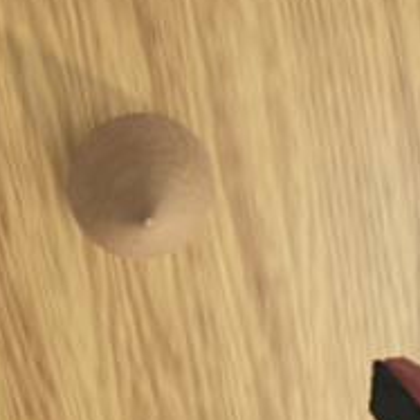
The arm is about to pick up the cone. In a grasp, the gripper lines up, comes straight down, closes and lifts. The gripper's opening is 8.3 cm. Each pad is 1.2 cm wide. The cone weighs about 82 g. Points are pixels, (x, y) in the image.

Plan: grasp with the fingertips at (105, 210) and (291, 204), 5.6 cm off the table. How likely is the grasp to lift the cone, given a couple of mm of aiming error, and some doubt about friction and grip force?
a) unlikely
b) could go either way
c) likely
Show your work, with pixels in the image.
Way in: clear.
The fingers overlap it by 2.9 cm from their tips.
Width at the pads: 2.7 cm
Once gripped, the pads press on it about 25° from head-on.
Weight: about 82 g
Center of mass: (143, 195), 0.0 cm horizontally from the middle of where it's gripped
The pads can hold that.
Answer: c
